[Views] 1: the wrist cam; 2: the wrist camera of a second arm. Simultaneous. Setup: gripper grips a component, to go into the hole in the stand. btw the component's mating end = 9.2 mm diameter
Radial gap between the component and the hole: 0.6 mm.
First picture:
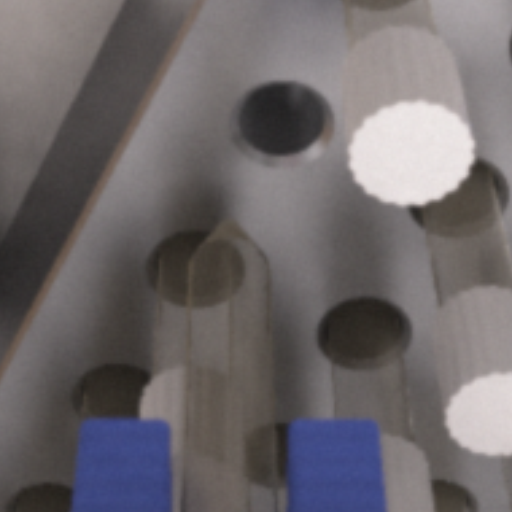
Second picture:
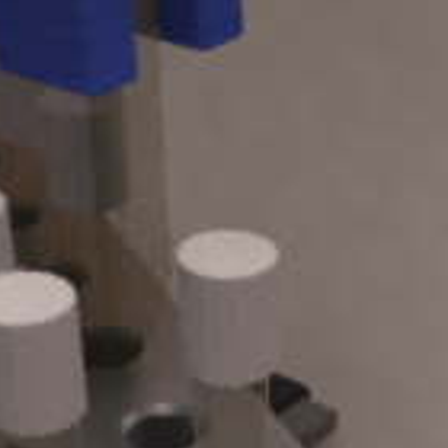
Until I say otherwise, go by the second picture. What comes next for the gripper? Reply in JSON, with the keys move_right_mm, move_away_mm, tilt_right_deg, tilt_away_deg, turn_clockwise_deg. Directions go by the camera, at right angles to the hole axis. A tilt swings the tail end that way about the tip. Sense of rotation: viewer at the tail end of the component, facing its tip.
{"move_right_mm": 2.2, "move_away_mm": -10.8, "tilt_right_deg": 0, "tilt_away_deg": 0, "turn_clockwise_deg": 0}
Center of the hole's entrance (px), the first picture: (282, 125)
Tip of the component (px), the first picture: (229, 226)
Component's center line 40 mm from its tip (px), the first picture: (229, 472)
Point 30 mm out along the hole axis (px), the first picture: (289, 283)
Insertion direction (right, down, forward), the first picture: [0.00, -0.55, 0.84]
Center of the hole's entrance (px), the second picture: (163, 427)
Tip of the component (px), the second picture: (142, 340)
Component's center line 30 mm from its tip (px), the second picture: (127, 137)
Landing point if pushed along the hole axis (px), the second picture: (145, 386)
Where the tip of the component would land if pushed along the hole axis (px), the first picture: (229, 188)
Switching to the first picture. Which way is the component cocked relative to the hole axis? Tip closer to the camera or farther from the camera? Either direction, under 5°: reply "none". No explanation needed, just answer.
none
